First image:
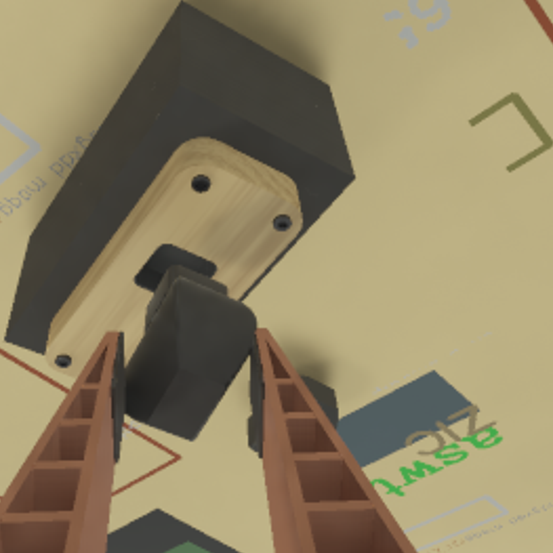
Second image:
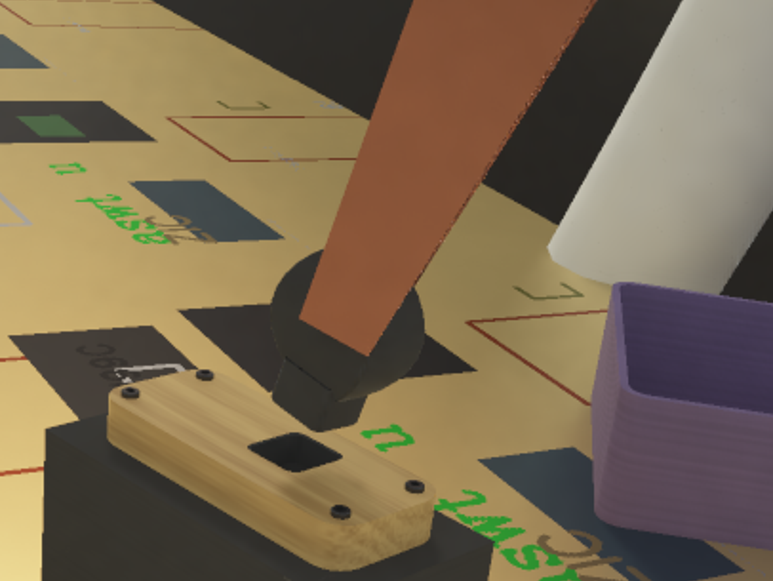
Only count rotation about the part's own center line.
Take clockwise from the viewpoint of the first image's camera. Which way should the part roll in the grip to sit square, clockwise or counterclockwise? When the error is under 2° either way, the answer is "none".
Counterclockwise
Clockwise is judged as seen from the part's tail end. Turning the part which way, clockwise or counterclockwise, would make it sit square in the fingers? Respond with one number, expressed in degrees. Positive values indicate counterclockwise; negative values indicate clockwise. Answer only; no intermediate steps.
27.0
